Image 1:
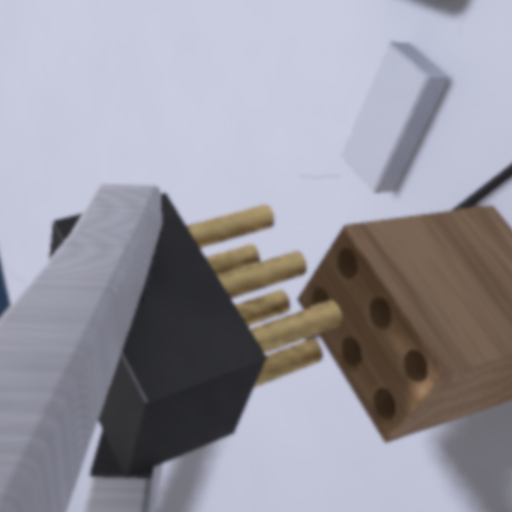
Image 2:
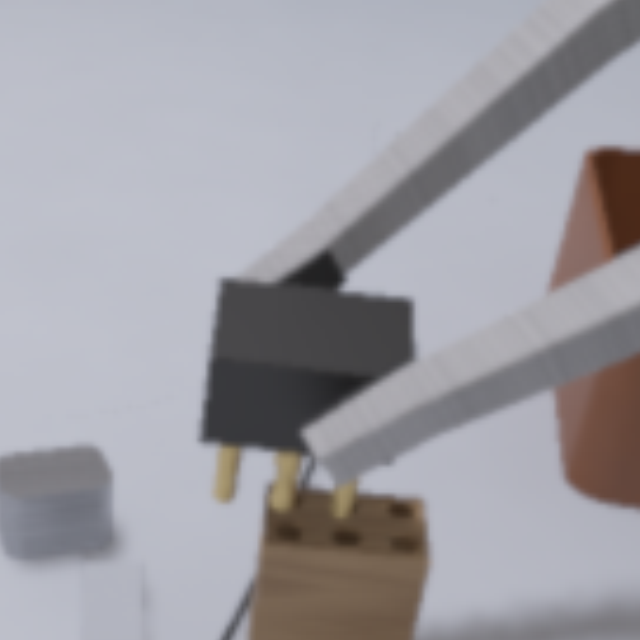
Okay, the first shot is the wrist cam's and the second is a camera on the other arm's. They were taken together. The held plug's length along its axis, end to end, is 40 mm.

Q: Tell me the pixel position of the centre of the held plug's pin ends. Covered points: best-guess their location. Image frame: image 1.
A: (291, 282)

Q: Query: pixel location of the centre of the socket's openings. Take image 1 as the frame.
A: (362, 333)

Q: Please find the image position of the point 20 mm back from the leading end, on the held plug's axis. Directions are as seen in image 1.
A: (197, 313)

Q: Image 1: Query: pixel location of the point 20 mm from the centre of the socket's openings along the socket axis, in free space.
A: (276, 353)

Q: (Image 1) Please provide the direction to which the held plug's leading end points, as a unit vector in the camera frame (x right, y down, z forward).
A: [0.82, -0.23, 0.52]

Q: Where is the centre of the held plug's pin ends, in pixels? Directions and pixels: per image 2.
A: (283, 482)

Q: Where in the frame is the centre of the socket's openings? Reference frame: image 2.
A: (345, 519)

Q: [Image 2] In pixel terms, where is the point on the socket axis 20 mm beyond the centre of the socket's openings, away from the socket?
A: (360, 439)

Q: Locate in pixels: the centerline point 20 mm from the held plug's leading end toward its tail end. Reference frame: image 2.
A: (297, 410)

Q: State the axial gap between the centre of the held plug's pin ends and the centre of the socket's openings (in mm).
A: 8.1

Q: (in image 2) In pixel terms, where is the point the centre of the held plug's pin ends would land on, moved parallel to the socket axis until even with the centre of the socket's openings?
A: (279, 513)

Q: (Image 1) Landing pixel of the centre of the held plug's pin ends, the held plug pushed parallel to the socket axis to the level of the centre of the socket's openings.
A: (324, 276)

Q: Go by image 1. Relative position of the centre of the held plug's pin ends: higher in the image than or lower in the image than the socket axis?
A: Higher

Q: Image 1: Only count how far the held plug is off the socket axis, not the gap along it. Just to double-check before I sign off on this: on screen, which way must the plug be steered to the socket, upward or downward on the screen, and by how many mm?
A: Downward, 11.9 mm

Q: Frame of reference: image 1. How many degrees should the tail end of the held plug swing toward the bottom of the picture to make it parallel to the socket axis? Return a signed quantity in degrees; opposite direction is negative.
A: -7.0

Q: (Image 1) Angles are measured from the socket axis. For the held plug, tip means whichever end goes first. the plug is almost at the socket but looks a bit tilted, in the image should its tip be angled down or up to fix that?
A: its tip should be angled down.

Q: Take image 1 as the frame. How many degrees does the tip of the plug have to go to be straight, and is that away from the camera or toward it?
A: 7.6°, away from the camera

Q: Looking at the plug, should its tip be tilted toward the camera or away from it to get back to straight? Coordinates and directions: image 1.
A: away

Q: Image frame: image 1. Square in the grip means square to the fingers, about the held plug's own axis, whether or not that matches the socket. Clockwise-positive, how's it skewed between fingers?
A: +23.4°

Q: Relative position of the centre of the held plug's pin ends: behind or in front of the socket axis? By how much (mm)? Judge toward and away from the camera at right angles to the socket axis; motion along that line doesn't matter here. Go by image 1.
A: 7.6 mm behind

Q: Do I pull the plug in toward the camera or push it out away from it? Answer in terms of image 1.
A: Pull it in toward the camera, 7.6 mm.

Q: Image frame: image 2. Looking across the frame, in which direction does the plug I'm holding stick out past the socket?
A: To the left.

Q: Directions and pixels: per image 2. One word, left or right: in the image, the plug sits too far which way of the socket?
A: left
